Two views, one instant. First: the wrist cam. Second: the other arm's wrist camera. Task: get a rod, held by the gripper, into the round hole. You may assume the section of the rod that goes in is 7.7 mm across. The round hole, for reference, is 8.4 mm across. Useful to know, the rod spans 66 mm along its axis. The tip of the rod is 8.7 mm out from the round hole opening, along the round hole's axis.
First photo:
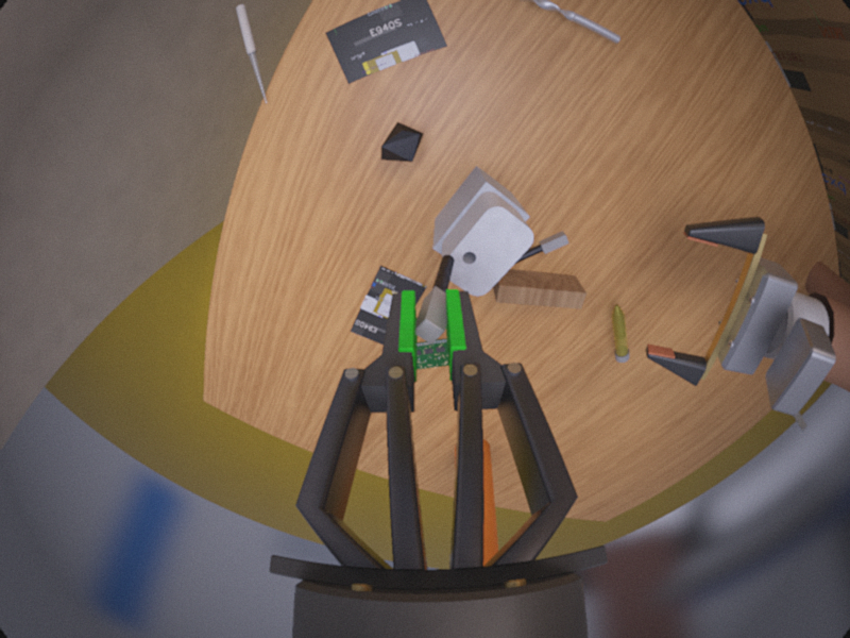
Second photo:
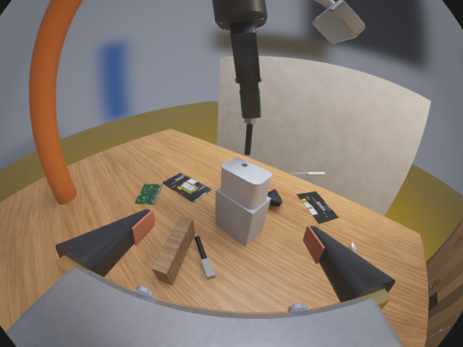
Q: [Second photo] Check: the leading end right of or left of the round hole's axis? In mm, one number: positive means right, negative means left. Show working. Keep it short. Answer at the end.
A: Leading end at (247, 154), round hole at (244, 165)
Gap along the axis ≈ 8.7 mm
Pushed straight in, it lands at (246, 160)
Its miss has a component of 1.8 px right
Scale that way ≈ 0.8 px/mm
Offset = 1.8 / 0.8 = 2.2 mm
Answer: 2.2
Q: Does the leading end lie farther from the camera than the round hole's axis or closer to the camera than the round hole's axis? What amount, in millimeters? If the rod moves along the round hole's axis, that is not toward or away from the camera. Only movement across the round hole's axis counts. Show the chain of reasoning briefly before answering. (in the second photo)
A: The second photo: leading end at (247, 154), round hole at (244, 165)
The first photo: leading end at (447, 260), round hole at (469, 257)
Let g be the gap along the axis, d the offset away from the second photo's camera, and s the offset to the right in the second photo
s ≈ 2.2 mm
In the second photo it looks 14.0 mm out along the axis: 0.88 g + 0.48 d = 14.0
In the first photo it looks -12.5 mm across the axis (right is positive): -0.98 d + 0.2 s = -12.5
Solving: g = 8.7 mm, d = 13.2 mm
Answer: farther, 13.2 mm
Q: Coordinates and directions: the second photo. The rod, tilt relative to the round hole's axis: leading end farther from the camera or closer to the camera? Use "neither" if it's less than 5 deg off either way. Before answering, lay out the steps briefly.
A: If it were straight, the rod would be seen about 65° from end-on
It's seen about 73° from end-on
Its tail end leans 73 - 65 = 8° farther from the camera, so its leading end points closer to the camera
Answer: closer
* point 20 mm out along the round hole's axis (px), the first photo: (471, 273)
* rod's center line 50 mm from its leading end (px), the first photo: (434, 310)
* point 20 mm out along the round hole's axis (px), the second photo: (245, 150)
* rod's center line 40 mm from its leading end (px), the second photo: (249, 122)
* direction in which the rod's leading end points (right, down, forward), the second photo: [-0.05, 0.92, 0.39]
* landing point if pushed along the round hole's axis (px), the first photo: (447, 254)
